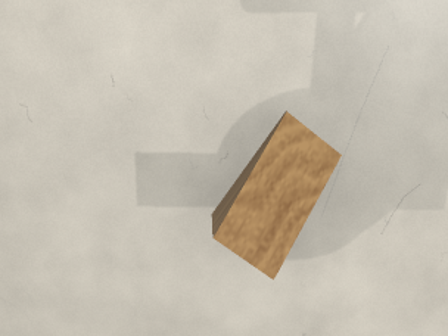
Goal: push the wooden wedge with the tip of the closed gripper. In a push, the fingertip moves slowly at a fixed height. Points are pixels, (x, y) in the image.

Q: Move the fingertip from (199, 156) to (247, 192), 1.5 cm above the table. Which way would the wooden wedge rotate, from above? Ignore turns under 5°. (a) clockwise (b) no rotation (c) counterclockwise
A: b
